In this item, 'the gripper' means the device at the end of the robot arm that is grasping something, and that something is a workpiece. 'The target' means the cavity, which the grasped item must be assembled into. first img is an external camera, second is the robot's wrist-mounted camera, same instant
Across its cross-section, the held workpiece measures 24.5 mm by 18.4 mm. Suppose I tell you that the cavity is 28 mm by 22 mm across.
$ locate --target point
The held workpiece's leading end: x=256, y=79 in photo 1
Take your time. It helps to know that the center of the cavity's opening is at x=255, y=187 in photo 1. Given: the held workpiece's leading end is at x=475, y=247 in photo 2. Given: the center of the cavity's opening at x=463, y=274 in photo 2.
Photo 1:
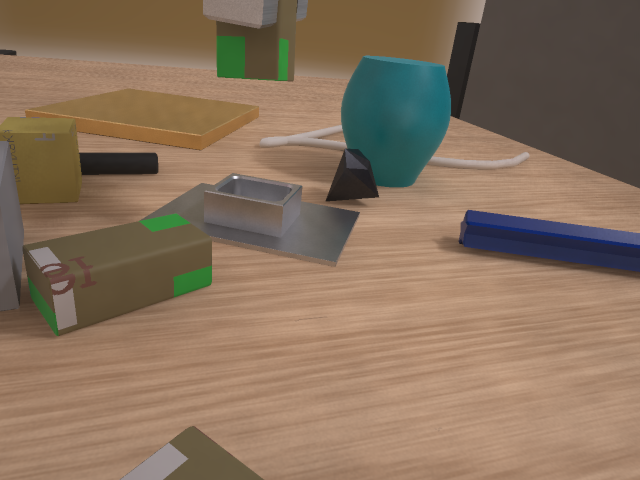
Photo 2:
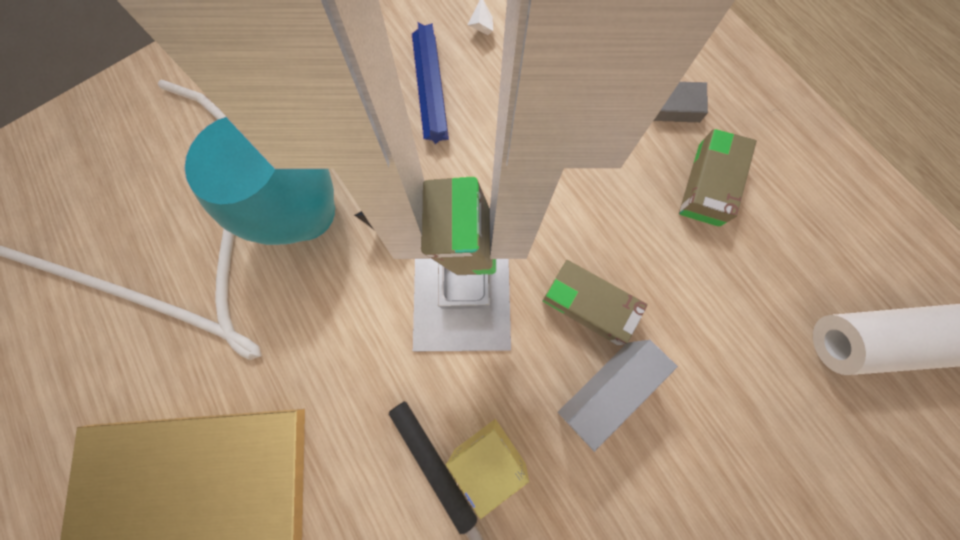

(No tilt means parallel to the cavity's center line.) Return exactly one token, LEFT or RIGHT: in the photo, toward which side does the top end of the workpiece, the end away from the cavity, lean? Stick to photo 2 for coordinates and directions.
LEFT

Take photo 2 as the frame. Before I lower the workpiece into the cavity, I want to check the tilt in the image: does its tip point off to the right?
Yes

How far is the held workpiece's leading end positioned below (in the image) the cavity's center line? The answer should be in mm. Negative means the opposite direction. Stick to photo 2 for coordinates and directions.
-2.0

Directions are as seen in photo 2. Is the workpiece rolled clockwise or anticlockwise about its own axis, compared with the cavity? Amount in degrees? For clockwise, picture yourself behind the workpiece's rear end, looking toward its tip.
0°

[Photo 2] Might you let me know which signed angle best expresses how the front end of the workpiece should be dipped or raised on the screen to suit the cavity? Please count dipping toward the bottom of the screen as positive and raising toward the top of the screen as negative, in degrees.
+4°

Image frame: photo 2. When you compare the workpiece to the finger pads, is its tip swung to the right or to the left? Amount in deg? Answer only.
10° right

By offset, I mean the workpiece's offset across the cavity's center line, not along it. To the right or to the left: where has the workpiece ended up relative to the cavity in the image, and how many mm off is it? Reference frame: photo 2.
To the right, 10.1 mm

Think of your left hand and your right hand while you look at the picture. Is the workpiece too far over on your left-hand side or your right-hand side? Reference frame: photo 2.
It's too far over on the right-hand side.

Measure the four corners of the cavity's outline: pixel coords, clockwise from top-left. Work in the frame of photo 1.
x=214, y=189, x=235, y=175, x=294, y=186, x=278, y=201

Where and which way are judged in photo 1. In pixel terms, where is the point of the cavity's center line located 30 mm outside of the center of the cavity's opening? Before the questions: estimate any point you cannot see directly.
x=259, y=117

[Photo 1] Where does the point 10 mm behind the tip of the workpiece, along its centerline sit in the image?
x=256, y=50

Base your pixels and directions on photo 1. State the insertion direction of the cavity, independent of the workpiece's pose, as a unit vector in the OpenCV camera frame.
[-0.10, 0.91, 0.41]

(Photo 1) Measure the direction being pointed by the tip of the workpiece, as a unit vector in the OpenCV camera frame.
[-0.06, 0.95, 0.31]

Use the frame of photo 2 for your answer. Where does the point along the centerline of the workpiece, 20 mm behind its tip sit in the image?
x=466, y=236

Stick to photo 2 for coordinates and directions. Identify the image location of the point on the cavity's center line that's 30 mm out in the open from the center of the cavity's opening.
x=456, y=261

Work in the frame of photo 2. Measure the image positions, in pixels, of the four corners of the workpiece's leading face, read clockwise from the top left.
x=454, y=220, x=495, y=218, x=496, y=274, x=454, y=275

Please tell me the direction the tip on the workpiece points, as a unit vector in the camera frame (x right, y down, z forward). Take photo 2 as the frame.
[0.17, 0.15, 0.97]

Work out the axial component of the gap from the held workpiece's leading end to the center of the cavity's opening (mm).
46.1

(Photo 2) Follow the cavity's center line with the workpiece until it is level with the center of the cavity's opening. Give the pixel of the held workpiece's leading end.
x=481, y=270

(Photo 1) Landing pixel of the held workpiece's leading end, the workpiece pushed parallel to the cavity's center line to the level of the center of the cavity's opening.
x=251, y=195
